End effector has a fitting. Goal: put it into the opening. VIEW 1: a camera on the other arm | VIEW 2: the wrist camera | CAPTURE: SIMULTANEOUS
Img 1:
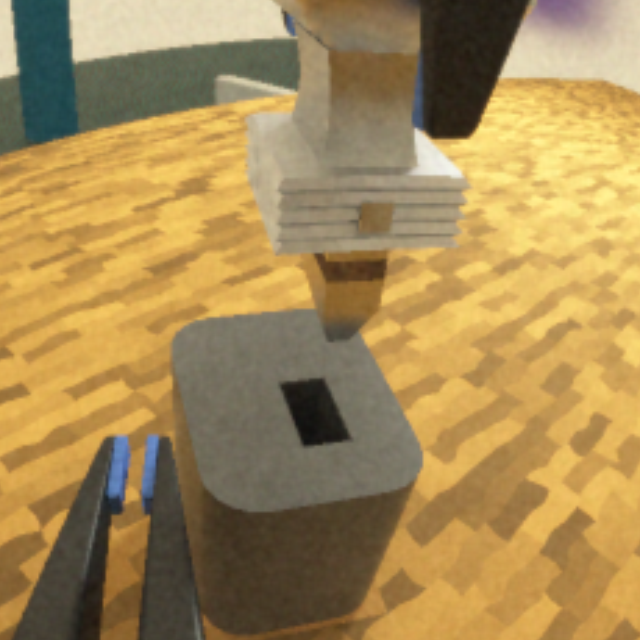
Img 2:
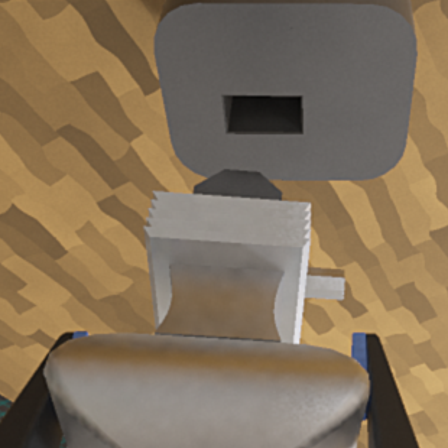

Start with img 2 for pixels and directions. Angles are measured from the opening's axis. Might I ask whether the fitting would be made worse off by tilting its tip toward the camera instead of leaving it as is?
No
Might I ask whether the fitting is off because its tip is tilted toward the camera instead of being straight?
No
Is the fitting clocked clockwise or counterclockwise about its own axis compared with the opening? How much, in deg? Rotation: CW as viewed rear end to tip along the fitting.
5 degrees clockwise
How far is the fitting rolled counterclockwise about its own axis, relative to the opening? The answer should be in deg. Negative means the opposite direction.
-5
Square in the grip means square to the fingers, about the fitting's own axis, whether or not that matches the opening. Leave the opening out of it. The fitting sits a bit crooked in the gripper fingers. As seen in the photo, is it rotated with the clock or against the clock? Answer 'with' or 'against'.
with
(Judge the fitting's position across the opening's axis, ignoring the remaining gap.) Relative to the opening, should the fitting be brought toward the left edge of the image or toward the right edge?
It should be brought toward the right edge.
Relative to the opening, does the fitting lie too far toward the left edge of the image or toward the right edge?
It lies too far toward the left edge.
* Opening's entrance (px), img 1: (314, 410)
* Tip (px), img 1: (332, 328)
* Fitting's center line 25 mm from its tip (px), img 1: (345, 201)
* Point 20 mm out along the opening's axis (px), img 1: (327, 333)
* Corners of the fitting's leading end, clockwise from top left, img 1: (317, 316), (338, 315), (348, 340), (327, 342)
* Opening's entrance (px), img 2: (263, 115)
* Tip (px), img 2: (241, 178)
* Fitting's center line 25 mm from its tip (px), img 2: (232, 256)
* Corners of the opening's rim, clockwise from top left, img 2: (223, 96), (301, 96), (301, 132), (227, 132)
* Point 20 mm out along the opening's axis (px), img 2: (258, 169)
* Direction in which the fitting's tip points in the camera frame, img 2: [0.01, -0.75, 0.66]
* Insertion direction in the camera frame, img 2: [0.01, -0.78, 0.62]
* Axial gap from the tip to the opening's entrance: 23.9 mm
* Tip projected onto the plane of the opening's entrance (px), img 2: (249, 112)
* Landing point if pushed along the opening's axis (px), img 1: (315, 422)
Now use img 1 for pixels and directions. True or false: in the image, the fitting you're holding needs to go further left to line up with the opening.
True
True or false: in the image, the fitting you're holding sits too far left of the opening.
False
